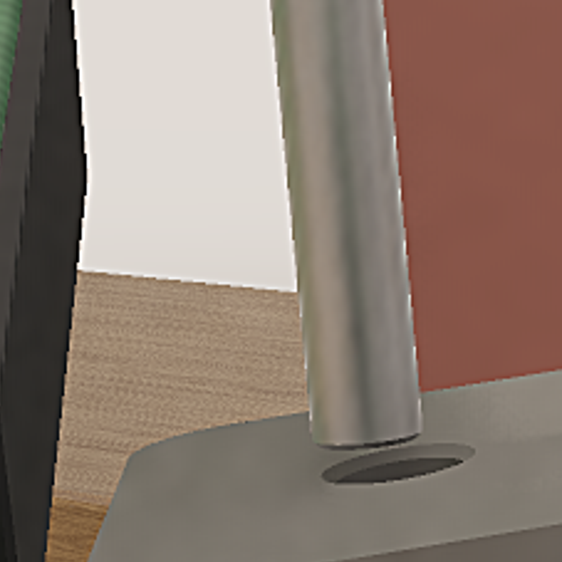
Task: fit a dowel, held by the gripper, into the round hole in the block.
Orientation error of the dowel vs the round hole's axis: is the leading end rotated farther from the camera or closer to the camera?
closer
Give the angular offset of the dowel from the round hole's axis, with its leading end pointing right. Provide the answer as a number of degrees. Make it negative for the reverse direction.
-4
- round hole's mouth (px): [398, 463]
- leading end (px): [368, 441]
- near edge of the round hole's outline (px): [400, 477]
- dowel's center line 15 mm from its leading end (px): [346, 214]
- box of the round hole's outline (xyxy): [333, 446, 463, 481]
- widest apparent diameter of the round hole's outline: 132 px
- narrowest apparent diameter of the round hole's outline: 27 px
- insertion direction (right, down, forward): [0.15, 0.98, 0.12]
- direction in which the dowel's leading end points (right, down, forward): [0.09, 0.99, 0.07]
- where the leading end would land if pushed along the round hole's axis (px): [372, 468]
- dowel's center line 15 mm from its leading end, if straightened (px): [331, 217]
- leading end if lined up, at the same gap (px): [393, 436]
